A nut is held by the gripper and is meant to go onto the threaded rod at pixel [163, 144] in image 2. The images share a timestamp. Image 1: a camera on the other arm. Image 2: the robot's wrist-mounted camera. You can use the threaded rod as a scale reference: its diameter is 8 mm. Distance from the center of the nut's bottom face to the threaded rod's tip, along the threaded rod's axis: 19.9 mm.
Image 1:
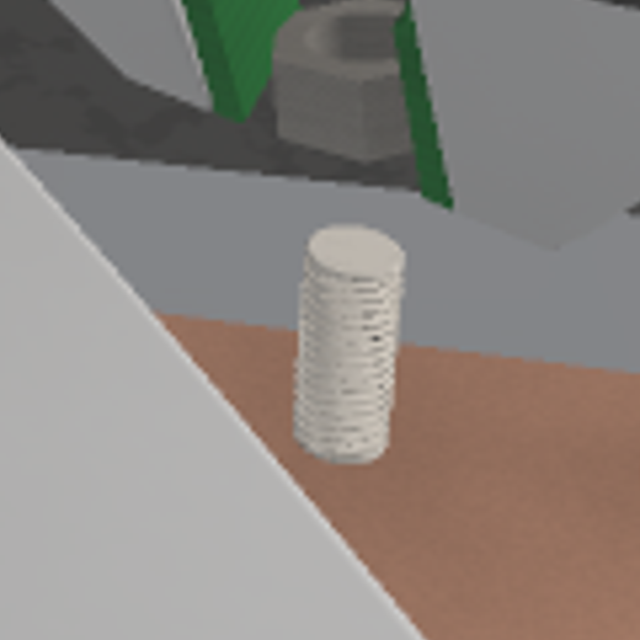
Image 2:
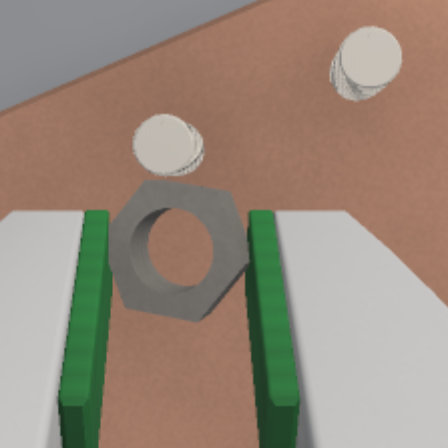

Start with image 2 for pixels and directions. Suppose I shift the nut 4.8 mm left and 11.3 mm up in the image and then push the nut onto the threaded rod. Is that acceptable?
Not yet. Swing the nut's back end 8° right, pivoting on its leading end. Then make that move, and slide it straight on.
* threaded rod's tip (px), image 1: (354, 250)
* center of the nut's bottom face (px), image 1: (370, 118)
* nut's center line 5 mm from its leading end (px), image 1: (366, 58)
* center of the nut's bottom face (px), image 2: (186, 245)
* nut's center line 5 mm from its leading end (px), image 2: (175, 249)
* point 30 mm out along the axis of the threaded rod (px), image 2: (126, 134)
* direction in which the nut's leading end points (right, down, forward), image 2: [0.23, 0.02, 0.97]
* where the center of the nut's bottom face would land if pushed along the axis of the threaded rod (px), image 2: (200, 234)
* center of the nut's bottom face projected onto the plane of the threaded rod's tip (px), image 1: (352, 337)
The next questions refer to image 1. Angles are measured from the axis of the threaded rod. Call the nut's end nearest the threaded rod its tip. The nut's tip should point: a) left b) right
a
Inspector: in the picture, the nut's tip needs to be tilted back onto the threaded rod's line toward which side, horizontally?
Left
